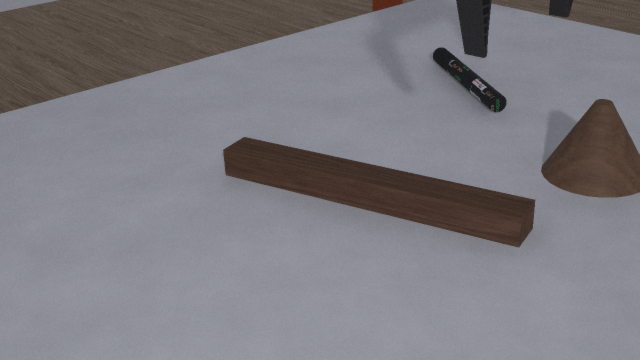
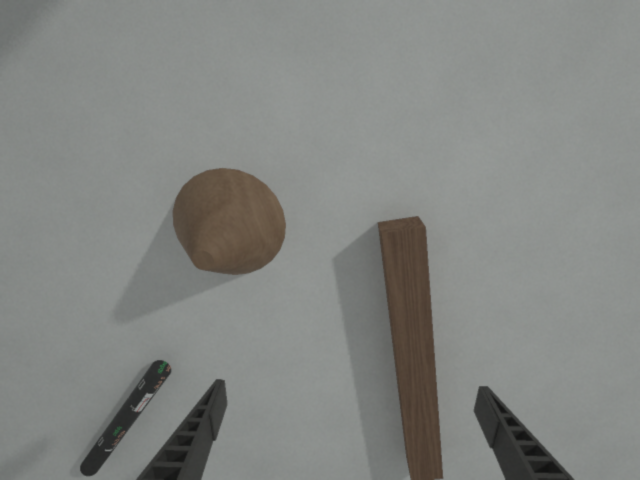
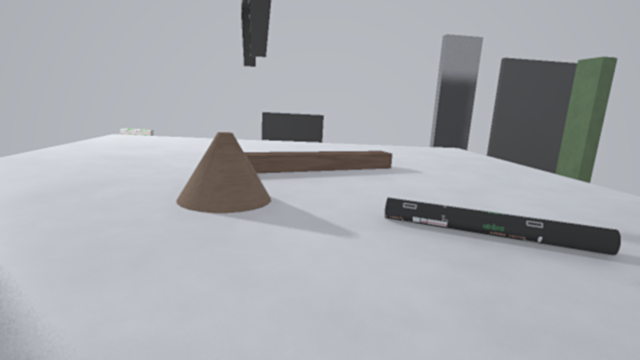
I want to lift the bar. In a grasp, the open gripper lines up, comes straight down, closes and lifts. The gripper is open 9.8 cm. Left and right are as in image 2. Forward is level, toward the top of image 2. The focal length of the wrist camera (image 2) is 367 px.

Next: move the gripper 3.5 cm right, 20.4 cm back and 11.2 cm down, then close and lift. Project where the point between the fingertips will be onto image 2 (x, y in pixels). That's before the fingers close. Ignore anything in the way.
[375, 472]

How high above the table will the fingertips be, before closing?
0.4 cm

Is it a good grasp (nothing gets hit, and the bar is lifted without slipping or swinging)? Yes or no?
No

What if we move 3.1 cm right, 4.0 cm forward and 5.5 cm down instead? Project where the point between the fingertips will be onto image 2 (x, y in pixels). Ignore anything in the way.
[410, 245]

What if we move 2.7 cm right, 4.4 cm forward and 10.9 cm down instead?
[386, 206]
